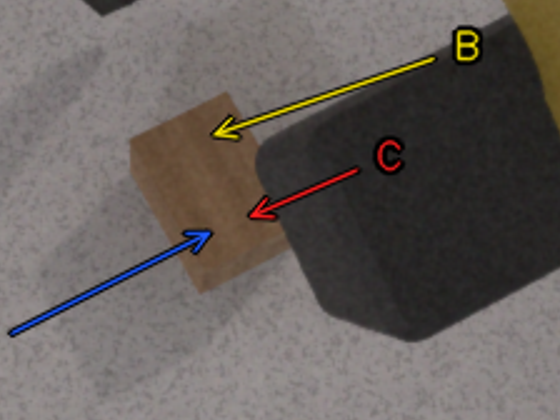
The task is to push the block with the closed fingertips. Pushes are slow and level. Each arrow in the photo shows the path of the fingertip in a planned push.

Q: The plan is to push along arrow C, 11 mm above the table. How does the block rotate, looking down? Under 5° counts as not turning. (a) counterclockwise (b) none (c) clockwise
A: c
